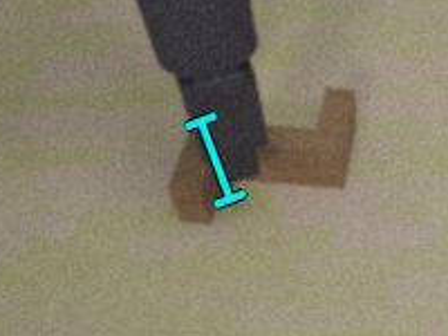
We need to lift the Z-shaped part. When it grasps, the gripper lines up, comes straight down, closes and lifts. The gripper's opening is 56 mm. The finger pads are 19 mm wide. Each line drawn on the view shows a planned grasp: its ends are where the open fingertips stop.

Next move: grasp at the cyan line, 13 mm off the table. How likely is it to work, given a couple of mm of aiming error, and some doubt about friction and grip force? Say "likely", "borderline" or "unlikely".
likely
